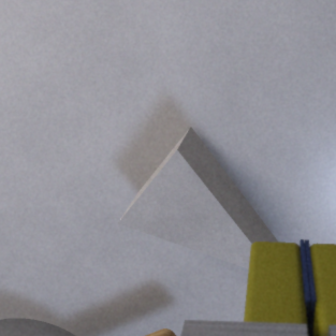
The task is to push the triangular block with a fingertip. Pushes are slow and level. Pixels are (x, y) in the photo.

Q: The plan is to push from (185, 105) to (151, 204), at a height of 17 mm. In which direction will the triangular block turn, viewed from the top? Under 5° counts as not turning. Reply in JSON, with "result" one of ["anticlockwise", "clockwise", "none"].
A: {"result": "anticlockwise"}
